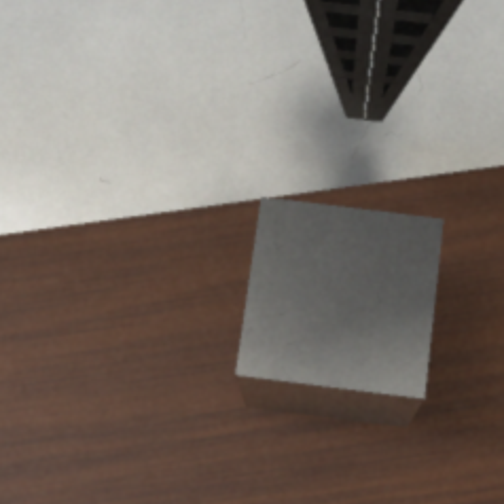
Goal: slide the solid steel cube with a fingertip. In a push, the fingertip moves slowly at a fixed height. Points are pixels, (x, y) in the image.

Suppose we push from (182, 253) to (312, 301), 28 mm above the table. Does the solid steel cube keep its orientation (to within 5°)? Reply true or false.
true
